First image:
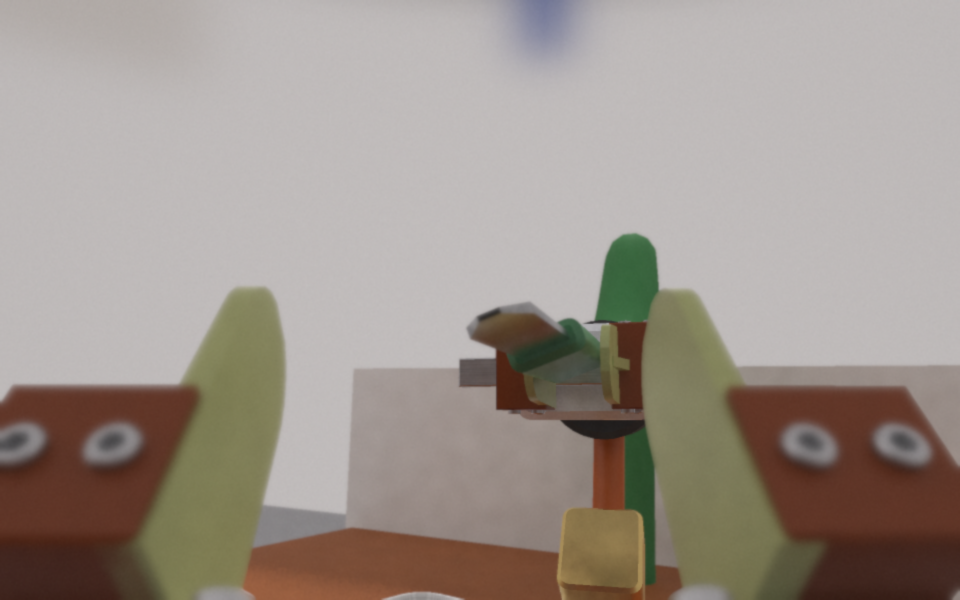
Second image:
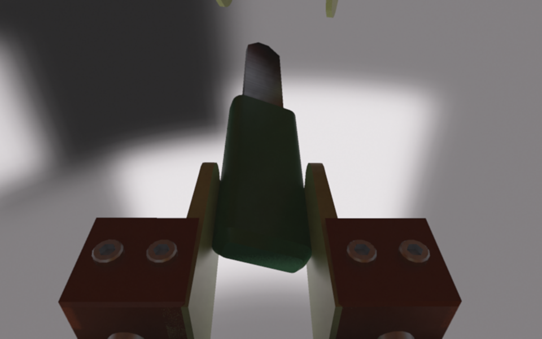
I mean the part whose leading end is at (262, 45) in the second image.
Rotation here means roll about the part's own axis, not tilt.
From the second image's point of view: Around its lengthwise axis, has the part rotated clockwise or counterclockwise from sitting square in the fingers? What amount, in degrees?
20 degrees clockwise

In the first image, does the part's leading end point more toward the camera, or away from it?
Toward

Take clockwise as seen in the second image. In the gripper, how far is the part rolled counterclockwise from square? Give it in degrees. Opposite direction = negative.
-20

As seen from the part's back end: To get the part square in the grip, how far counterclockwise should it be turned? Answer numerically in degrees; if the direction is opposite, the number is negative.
20

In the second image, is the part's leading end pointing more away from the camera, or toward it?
Away
